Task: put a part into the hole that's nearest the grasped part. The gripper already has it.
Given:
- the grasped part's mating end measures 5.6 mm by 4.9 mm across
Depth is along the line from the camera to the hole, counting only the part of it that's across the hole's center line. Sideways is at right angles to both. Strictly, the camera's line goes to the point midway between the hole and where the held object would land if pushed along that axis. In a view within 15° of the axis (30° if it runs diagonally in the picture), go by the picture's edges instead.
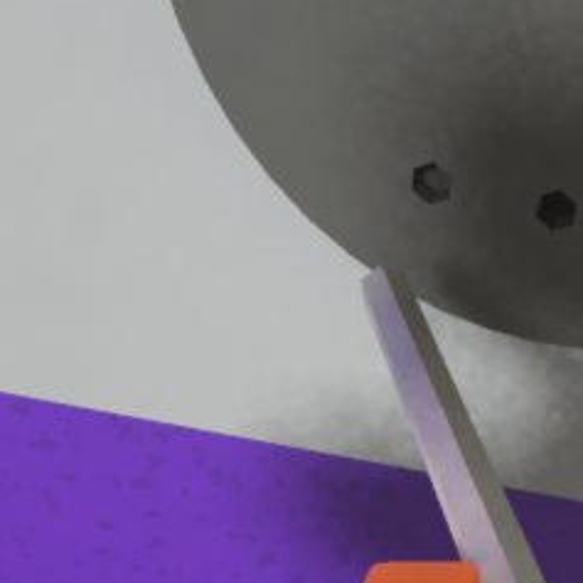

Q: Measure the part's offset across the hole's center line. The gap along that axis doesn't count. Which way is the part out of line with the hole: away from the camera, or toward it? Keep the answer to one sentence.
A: It is out of line away from the camera.
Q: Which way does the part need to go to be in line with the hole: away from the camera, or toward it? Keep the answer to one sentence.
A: It needs to go toward the camera.
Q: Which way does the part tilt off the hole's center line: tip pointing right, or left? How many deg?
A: 21 deg left
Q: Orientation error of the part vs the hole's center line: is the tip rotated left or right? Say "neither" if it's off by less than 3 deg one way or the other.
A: Left
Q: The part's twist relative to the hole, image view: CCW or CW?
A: CCW
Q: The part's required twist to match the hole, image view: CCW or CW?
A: CW
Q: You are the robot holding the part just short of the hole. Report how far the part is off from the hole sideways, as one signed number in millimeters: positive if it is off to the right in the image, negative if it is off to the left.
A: +1.2 mm
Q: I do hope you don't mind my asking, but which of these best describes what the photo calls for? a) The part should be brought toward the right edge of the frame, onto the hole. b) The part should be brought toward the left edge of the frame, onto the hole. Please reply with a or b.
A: b
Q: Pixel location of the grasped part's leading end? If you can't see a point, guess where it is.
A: (383, 287)
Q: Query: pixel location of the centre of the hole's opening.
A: (431, 183)
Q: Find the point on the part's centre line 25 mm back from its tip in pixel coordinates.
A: (433, 405)
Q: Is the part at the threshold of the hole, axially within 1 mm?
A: No
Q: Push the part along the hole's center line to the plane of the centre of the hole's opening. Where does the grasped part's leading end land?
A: (436, 193)
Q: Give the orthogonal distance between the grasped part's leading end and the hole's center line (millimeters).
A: 1.4
